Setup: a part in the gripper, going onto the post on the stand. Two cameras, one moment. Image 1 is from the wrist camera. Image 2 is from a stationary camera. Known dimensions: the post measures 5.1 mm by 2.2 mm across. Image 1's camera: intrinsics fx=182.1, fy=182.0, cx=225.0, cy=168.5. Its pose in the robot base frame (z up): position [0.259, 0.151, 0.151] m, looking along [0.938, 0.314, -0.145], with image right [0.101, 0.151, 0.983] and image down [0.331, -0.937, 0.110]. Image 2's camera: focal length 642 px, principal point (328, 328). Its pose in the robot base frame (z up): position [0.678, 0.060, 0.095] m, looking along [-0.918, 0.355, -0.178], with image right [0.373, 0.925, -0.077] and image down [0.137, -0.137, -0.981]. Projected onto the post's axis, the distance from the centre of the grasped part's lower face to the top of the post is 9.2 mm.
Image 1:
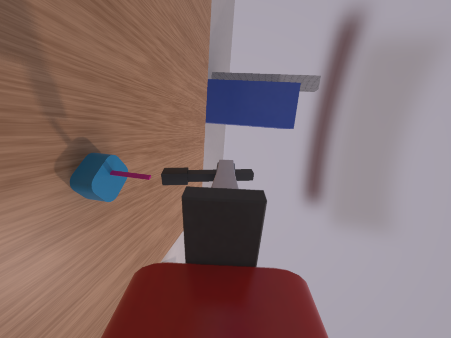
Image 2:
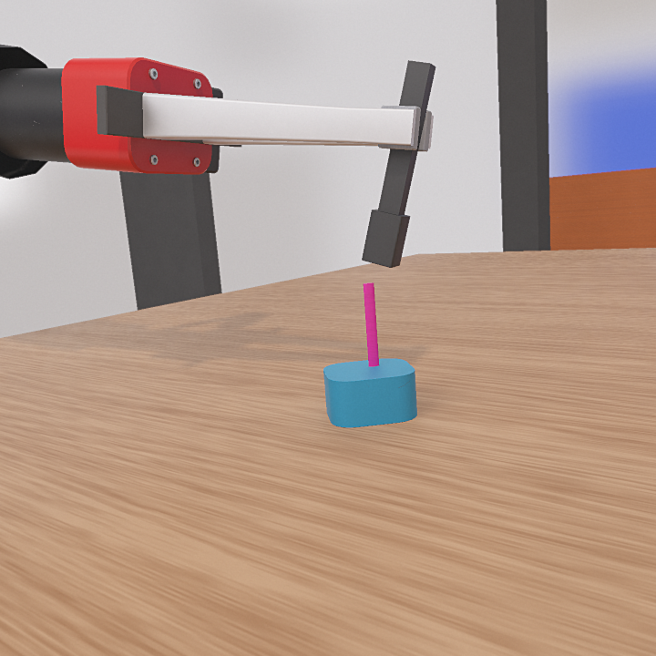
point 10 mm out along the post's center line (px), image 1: (160, 178)

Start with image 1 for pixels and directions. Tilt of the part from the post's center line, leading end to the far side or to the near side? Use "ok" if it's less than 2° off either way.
near side

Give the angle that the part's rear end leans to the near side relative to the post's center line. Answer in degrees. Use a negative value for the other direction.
-13

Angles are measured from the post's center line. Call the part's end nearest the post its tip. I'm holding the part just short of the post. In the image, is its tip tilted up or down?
Down
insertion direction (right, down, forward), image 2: [0.08, 0.98, 0.18]
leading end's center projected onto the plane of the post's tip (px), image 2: (381, 283)
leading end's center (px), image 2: (380, 263)

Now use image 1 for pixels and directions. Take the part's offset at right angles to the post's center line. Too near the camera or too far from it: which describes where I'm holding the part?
Too far from it.

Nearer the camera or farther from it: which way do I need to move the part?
Nearer the camera.
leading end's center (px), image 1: (163, 176)
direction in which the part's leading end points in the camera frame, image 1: [-0.99, 0.02, -0.10]
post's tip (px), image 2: (368, 283)
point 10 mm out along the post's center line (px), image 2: (367, 261)
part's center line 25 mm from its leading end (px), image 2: (392, 208)
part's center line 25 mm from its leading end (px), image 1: (190, 175)
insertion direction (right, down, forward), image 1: [-0.98, -0.11, 0.14]

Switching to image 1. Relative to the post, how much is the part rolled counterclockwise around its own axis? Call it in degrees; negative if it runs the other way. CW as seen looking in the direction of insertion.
-32

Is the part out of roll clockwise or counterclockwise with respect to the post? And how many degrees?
32° clockwise
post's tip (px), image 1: (150, 177)
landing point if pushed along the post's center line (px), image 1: (154, 175)

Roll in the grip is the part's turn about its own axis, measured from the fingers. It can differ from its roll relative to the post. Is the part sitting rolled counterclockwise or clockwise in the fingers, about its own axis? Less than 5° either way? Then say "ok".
ok
